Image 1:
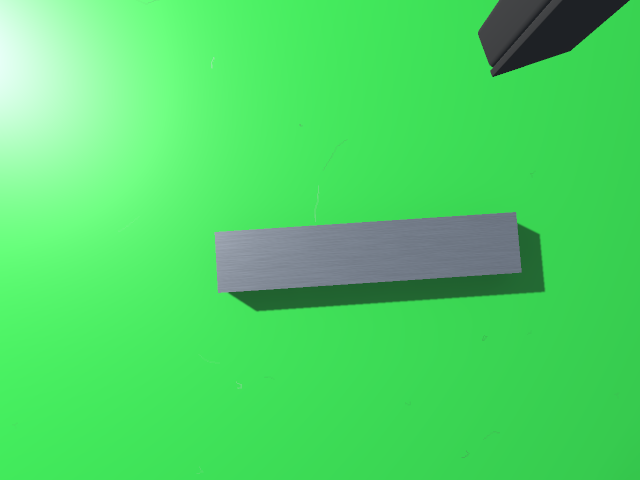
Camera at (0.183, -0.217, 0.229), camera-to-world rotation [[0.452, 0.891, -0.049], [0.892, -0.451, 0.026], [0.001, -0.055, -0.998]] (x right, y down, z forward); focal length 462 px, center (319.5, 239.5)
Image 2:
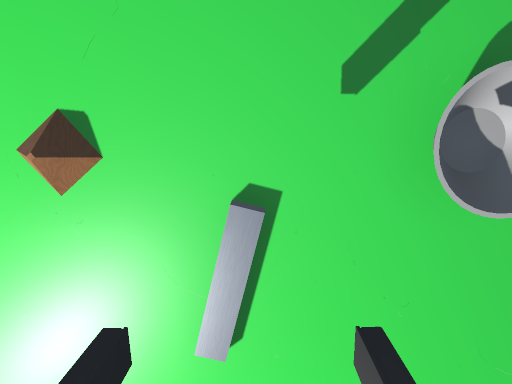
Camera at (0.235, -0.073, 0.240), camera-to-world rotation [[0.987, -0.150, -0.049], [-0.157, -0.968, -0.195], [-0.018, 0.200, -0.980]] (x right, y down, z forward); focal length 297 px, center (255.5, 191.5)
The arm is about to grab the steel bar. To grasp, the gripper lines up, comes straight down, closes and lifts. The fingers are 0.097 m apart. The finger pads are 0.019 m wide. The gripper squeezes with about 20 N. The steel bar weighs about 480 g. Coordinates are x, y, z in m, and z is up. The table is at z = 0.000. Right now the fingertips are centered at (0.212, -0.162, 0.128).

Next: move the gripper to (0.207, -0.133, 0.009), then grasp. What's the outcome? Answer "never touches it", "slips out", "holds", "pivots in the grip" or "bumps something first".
pivots in the grip

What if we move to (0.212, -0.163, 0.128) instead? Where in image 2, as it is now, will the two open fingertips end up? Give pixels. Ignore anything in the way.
(130, 347) and (354, 347)

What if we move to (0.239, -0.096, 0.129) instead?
(154, 190) and (409, 187)

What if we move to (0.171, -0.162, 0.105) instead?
(73, 323) and (259, 322)

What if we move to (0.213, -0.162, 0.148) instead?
(108, 383) and (372, 383)

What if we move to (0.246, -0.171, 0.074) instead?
(225, 289) and (384, 288)

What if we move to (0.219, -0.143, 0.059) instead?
(179, 245) and (329, 243)

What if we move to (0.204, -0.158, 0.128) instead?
(110, 341) and (334, 341)
